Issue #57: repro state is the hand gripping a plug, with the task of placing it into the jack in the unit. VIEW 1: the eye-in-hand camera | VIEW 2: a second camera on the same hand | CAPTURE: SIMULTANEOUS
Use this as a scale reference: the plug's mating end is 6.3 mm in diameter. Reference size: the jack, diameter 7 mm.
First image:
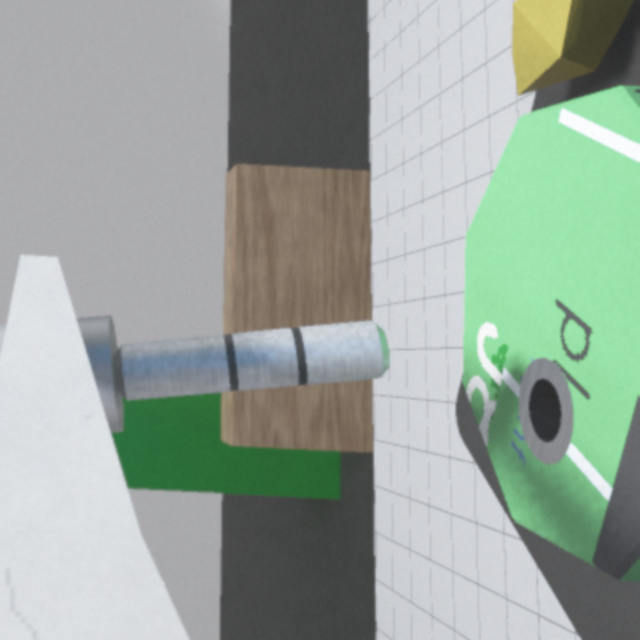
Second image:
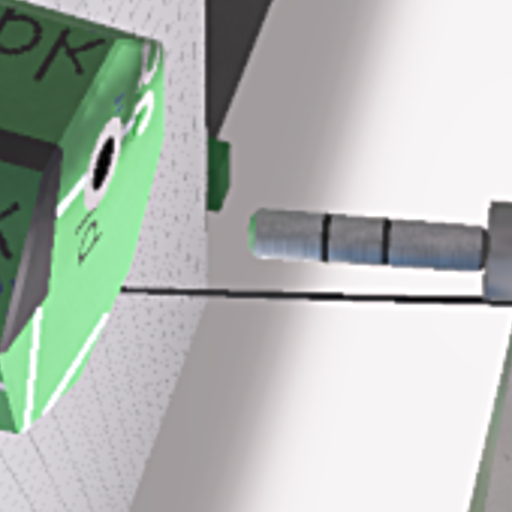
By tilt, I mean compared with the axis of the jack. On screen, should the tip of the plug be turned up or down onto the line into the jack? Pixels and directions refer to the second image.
up

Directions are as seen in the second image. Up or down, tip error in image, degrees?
Down 11°

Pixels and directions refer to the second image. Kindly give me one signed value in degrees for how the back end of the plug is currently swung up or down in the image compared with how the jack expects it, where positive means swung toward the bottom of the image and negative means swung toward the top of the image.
-11°

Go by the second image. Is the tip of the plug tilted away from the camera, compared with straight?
Yes

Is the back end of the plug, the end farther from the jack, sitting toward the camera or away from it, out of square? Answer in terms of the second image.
Toward the camera

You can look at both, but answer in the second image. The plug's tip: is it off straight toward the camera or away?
Away, by 3°.

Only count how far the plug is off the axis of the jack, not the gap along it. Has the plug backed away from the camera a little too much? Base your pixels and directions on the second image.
Yes

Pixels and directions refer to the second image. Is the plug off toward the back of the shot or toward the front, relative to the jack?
Toward the back

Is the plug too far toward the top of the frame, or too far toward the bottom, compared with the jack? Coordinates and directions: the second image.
Too far toward the bottom

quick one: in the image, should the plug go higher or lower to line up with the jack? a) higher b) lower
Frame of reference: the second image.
a

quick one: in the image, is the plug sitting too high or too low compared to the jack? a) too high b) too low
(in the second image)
b
